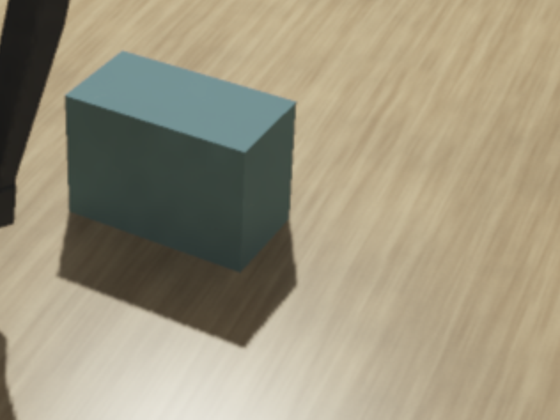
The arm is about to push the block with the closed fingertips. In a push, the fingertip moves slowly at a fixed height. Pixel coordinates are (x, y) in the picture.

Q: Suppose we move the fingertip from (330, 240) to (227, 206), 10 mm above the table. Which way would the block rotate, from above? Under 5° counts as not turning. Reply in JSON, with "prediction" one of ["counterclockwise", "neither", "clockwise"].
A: {"prediction": "neither"}
